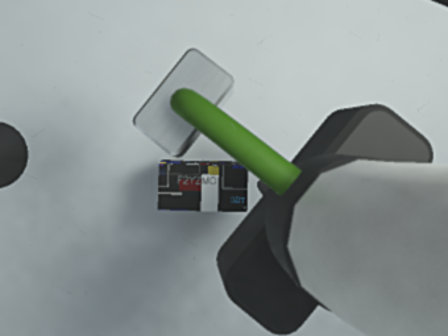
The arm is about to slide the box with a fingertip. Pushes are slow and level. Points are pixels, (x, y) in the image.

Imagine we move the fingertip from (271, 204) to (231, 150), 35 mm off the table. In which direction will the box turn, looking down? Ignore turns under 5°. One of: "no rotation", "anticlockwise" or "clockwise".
anticlockwise
